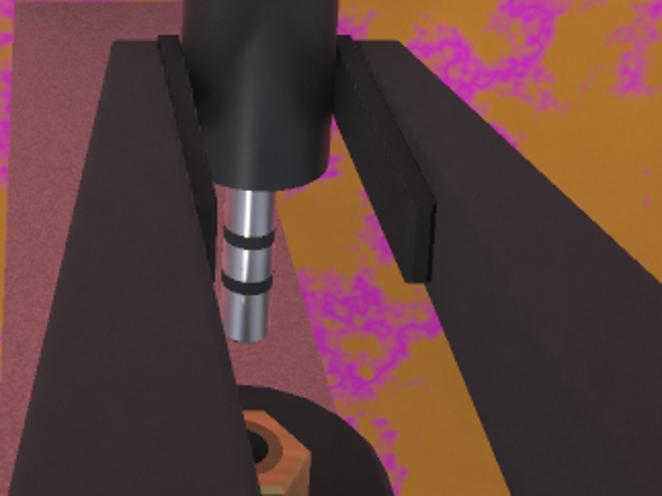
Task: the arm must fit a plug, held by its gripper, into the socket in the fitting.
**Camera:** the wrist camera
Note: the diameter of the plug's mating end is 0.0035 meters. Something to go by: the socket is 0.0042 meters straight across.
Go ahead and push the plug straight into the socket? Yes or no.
Yes. It's lined up and straight, so slide it straight in.
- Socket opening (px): (239, 447)
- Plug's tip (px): (244, 333)
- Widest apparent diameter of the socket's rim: 59 px
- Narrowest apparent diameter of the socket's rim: 38 px
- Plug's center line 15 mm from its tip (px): (253, 140)
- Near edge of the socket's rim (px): (238, 466)
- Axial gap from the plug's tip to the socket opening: 9.4 mm
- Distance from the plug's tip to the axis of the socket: 0.1 mm
